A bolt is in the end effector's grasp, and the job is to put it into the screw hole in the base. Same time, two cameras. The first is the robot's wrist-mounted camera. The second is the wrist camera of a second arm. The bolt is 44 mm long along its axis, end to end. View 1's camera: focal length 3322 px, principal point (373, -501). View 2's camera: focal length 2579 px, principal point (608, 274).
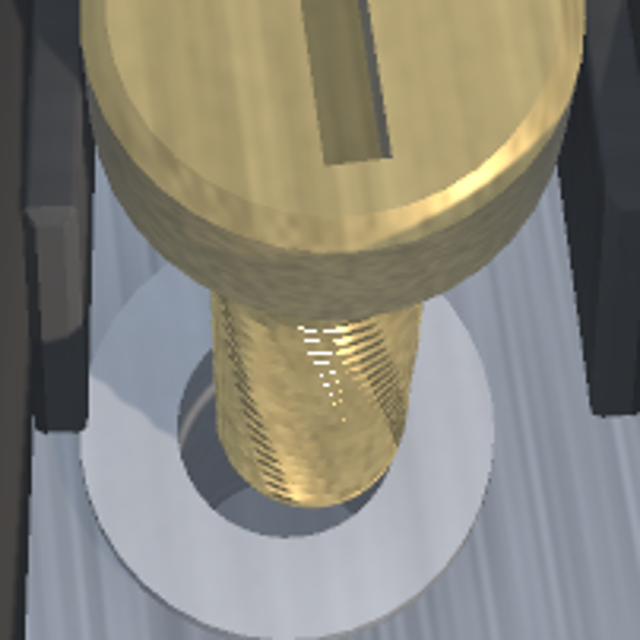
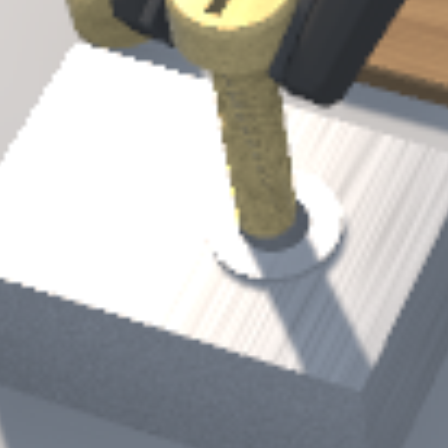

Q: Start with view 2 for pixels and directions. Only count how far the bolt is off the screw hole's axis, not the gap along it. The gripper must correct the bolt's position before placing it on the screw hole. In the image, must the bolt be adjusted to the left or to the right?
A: To the right

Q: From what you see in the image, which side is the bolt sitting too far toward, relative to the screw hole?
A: The left

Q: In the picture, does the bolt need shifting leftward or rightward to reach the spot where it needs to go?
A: It needs shifting rightward.
